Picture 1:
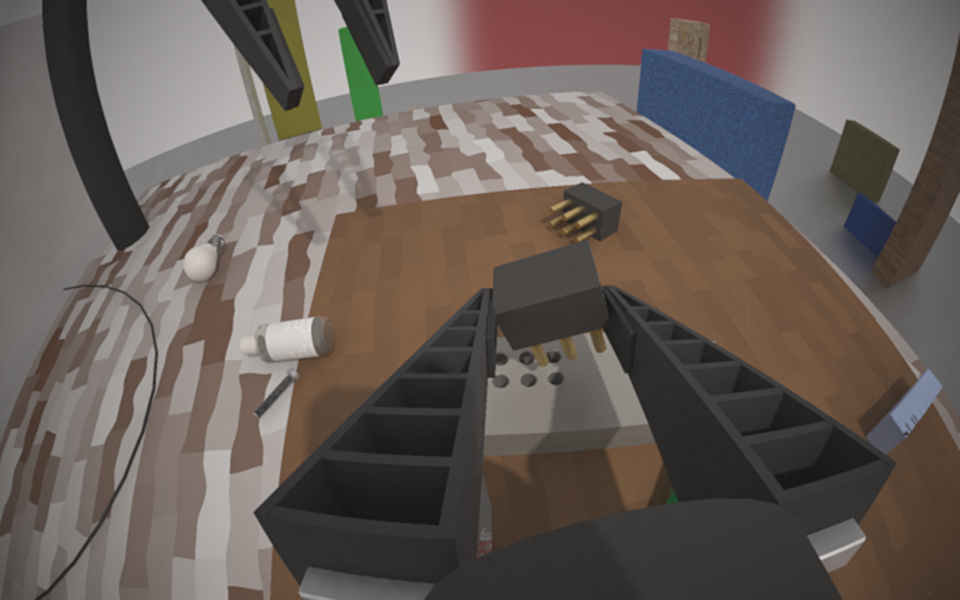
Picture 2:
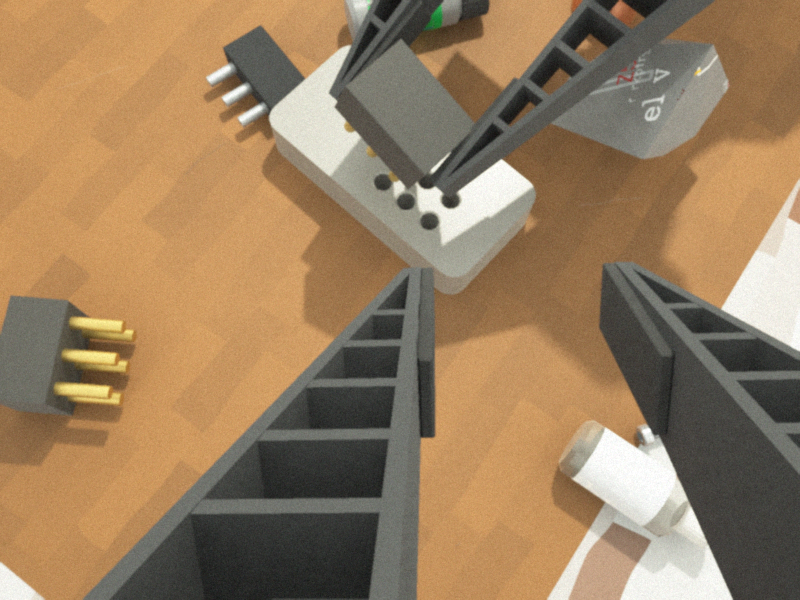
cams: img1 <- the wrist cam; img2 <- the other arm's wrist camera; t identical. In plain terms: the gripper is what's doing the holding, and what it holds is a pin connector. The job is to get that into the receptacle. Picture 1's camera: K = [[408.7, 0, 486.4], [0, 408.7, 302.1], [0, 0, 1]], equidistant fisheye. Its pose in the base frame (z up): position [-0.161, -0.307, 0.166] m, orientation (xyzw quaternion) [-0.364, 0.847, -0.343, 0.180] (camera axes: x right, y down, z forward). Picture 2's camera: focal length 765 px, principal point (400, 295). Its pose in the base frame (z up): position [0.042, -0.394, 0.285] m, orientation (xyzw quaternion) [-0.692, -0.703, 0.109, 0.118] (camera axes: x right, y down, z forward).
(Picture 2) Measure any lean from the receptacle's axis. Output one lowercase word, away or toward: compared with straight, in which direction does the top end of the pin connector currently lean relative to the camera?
toward

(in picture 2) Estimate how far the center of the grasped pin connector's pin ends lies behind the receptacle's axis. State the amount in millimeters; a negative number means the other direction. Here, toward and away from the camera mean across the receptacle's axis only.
11.8

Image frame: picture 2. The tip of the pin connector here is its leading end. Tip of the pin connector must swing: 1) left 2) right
2

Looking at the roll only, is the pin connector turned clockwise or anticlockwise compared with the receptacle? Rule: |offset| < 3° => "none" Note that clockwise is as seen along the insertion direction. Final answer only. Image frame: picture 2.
none
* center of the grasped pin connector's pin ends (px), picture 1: (570, 343)
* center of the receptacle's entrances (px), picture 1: (527, 367)
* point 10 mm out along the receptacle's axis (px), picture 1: (528, 353)
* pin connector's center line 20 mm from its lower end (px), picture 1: (557, 312)
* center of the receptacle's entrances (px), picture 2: (416, 190)
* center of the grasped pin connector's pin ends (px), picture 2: (384, 140)
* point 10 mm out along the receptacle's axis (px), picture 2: (417, 178)
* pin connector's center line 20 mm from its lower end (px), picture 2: (397, 125)
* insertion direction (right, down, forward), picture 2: [-0.01, 0.32, 0.95]
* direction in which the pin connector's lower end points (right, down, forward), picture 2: [-0.25, 0.08, 0.97]
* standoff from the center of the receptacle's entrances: 15.9 mm
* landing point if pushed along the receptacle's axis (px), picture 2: (384, 161)
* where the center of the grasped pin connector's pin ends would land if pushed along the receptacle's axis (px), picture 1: (566, 366)
